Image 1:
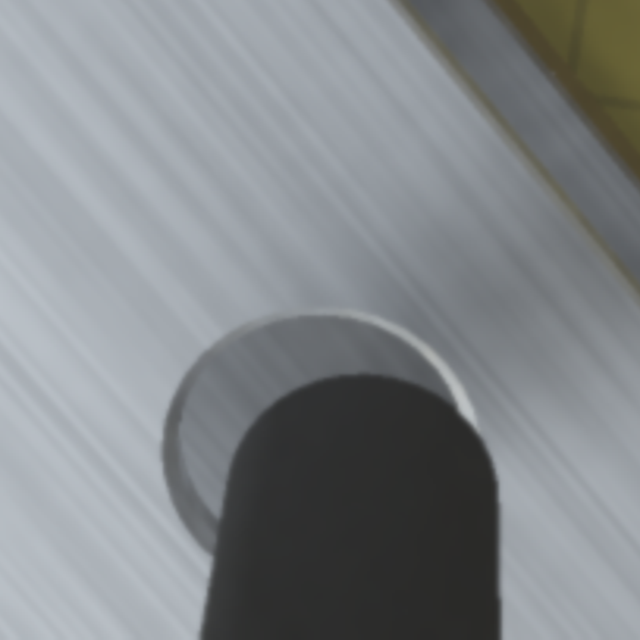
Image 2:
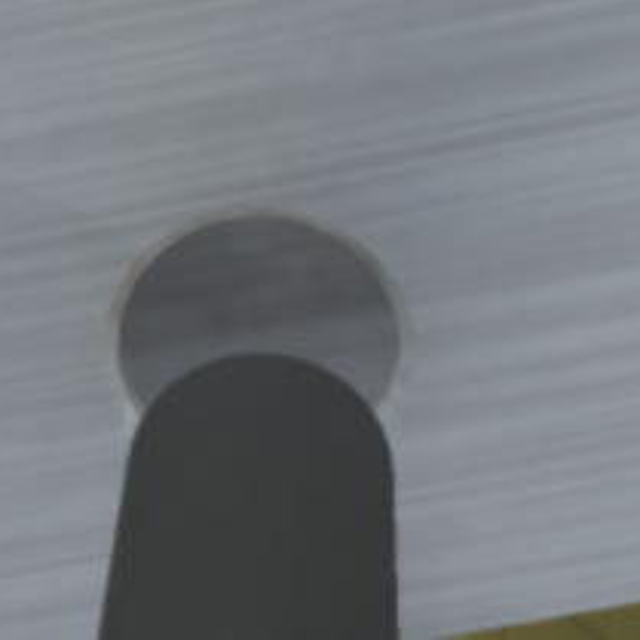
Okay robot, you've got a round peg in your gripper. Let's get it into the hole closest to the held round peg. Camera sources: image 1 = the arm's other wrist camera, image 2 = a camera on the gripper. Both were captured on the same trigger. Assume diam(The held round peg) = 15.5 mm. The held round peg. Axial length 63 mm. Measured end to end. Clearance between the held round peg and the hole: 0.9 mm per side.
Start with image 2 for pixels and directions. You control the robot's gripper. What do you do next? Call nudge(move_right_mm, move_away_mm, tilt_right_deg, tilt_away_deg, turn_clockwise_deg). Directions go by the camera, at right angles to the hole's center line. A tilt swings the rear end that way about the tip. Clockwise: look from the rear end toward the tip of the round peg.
nudge(-0.6, -3.3, 0, 0, 0)
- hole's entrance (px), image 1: [321, 454]
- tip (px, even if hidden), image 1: [363, 483]
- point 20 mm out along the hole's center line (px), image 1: [301, 624]
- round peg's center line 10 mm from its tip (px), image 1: [357, 568]
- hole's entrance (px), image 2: [258, 355]
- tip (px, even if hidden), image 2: [261, 461]
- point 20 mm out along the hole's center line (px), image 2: [246, 511]
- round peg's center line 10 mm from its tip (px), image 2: [255, 543]
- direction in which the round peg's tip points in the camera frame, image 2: [0.00, -0.24, 0.97]
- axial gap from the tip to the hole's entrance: 7.3 mm
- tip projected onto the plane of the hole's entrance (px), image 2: [265, 406]
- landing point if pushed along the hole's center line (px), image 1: [368, 426]
